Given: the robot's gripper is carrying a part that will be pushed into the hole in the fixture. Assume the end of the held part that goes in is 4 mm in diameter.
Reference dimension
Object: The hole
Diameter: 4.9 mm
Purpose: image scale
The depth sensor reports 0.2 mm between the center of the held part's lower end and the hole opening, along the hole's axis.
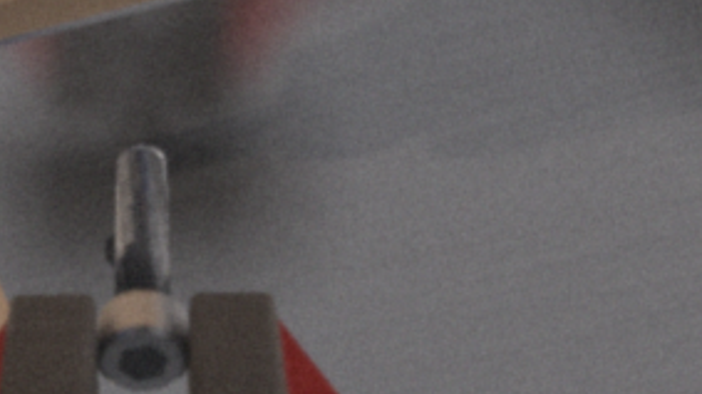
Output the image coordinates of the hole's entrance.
(132, 251)

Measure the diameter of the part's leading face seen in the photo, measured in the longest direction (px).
50

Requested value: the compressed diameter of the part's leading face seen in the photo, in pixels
40

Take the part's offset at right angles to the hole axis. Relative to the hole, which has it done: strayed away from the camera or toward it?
toward

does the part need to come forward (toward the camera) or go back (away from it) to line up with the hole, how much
back, 9 mm

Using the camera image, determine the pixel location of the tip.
(141, 164)

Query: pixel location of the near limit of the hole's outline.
(132, 228)

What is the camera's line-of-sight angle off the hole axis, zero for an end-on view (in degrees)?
39

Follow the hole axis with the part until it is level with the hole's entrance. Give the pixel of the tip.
(141, 162)

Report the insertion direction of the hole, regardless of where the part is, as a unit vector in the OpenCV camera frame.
[-0.03, -0.58, 0.82]

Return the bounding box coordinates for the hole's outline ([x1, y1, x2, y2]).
[103, 228, 161, 272]

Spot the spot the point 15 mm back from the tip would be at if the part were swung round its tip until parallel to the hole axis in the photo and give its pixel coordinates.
(142, 288)

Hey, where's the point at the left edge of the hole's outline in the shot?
(103, 251)
